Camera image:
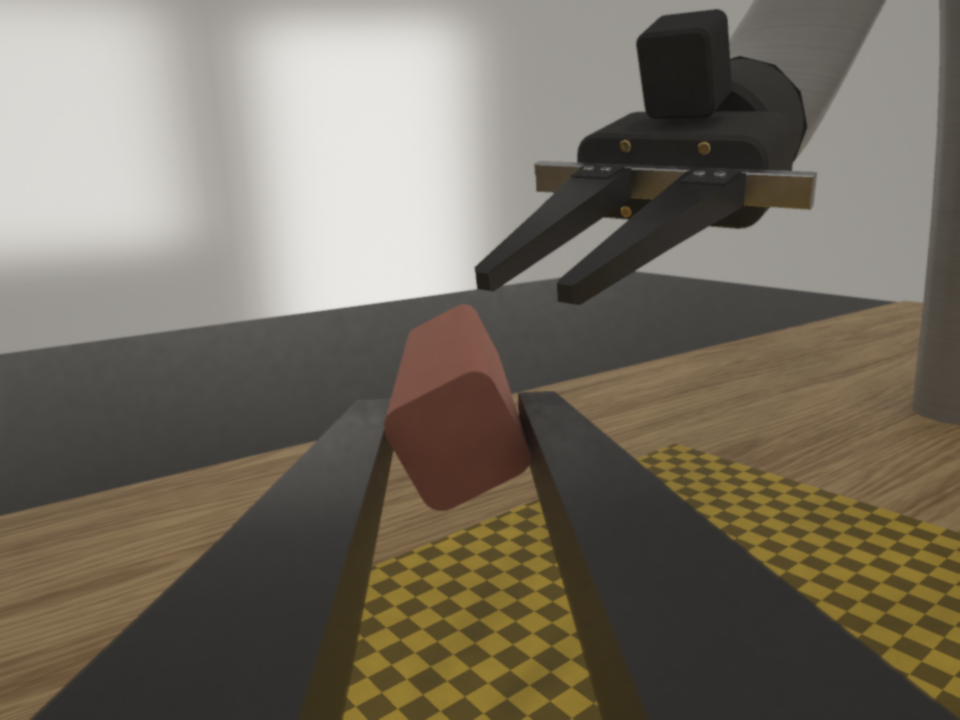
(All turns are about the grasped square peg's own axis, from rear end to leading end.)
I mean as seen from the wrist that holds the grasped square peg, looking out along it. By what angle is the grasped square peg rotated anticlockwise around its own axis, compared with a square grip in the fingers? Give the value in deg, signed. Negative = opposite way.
+25
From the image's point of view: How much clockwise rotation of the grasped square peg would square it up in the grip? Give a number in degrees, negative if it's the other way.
+25
